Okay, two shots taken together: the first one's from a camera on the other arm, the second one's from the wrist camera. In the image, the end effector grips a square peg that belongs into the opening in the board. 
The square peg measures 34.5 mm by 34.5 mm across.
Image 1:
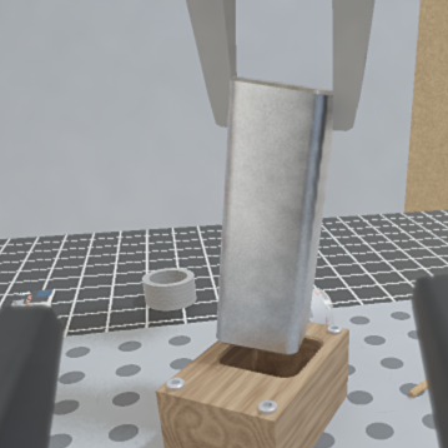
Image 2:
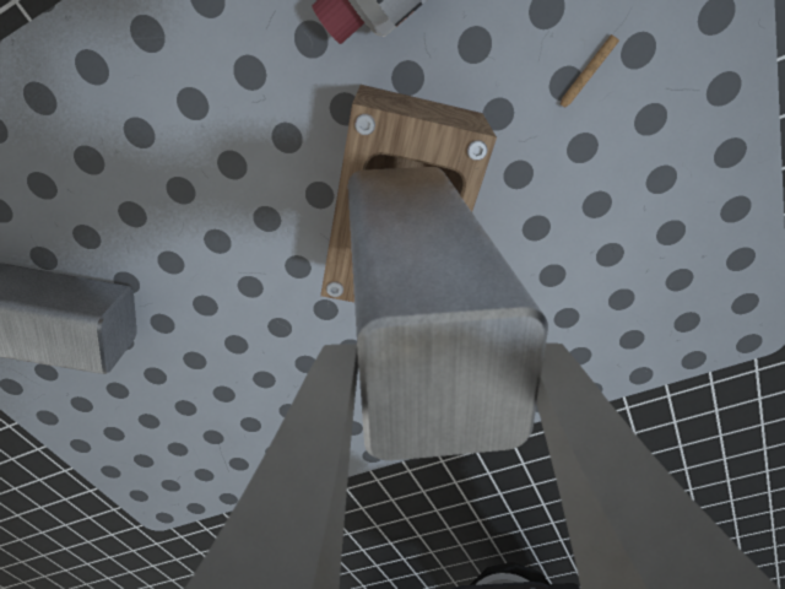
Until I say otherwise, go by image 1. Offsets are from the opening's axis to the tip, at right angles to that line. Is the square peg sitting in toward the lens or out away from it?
out
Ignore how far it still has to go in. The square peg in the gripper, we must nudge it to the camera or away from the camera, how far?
To the camera, 1.7 mm.
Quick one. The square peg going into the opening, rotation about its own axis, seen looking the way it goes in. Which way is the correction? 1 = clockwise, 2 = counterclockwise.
1
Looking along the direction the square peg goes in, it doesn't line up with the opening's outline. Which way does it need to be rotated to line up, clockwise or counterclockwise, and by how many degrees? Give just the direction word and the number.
clockwise 14
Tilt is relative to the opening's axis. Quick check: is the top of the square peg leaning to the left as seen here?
No.
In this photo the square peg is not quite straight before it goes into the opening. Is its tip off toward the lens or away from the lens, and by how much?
Toward the lens, 2°
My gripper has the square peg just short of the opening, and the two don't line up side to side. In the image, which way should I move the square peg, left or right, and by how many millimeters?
Right, 3.1 mm
